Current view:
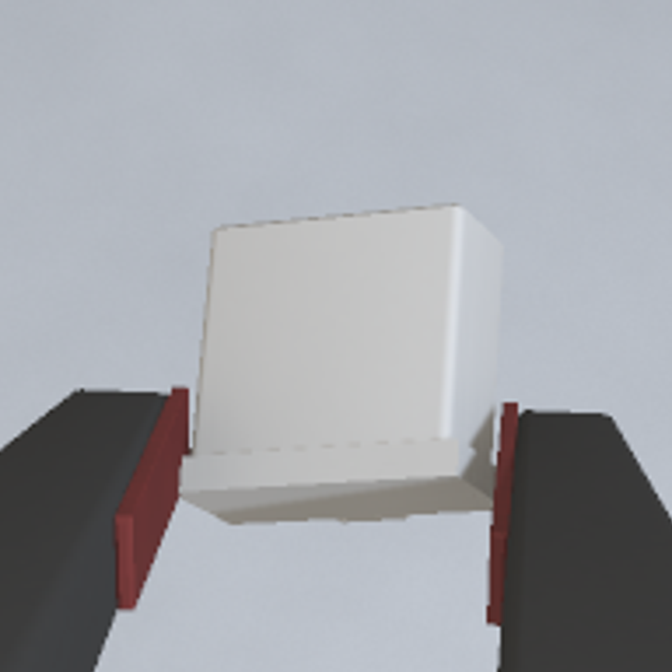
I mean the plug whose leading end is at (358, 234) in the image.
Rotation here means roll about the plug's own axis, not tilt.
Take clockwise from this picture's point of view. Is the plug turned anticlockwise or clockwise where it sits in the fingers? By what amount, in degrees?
21 degrees anticlockwise

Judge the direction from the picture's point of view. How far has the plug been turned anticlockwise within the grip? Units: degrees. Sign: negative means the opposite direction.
+21
